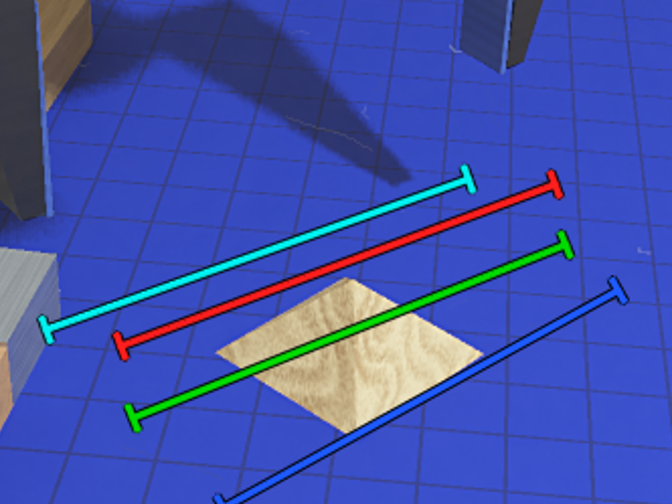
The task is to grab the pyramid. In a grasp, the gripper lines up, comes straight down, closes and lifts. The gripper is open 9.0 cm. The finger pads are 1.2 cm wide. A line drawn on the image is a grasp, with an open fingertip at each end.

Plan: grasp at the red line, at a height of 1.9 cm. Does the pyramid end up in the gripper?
No
